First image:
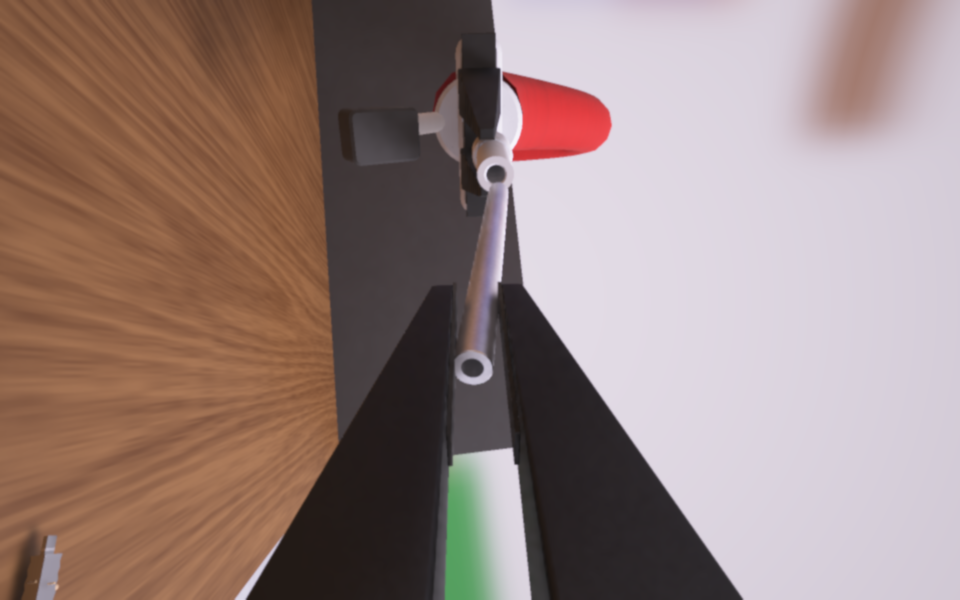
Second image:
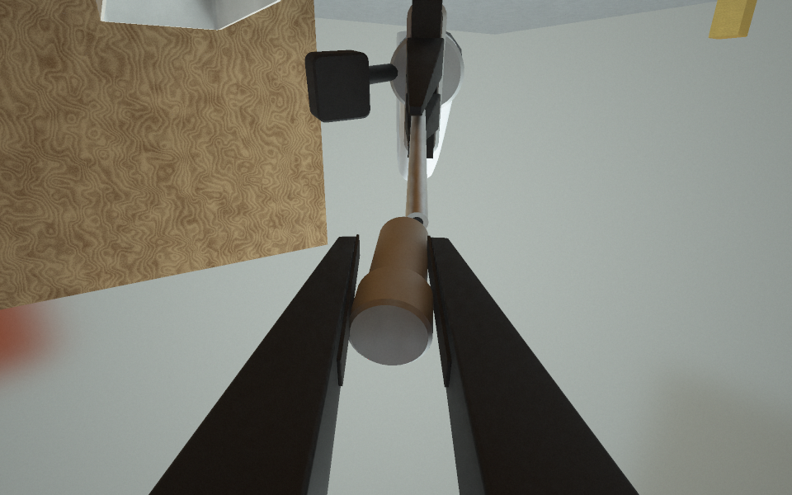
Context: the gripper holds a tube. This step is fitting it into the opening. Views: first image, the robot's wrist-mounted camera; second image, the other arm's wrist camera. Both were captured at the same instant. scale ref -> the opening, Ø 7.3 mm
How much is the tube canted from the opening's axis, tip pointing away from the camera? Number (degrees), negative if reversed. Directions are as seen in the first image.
3
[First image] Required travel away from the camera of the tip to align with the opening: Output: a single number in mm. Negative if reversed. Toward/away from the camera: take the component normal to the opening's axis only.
-3
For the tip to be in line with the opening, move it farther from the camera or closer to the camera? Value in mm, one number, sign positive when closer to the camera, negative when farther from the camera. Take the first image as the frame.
3
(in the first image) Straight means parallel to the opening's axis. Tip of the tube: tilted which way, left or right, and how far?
5° to the right
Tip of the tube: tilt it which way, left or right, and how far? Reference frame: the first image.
5° to the left
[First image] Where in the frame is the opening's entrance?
[495, 174]
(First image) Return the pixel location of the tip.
[498, 192]
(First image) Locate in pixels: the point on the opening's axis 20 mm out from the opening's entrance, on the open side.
[498, 191]
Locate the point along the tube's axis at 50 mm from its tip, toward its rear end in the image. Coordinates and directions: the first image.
[490, 242]
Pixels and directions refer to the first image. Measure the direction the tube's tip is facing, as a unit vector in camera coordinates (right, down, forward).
[0.09, -0.46, 0.88]
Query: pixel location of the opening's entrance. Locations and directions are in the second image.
[403, 239]
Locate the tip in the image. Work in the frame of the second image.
[416, 222]
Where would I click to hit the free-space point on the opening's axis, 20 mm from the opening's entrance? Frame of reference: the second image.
[408, 209]
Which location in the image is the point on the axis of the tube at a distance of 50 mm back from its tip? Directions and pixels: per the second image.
[417, 156]
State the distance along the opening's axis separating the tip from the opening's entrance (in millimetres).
12 mm
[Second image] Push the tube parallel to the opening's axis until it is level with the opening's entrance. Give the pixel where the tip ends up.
[414, 241]
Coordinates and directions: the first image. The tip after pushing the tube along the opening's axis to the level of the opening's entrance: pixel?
[496, 182]
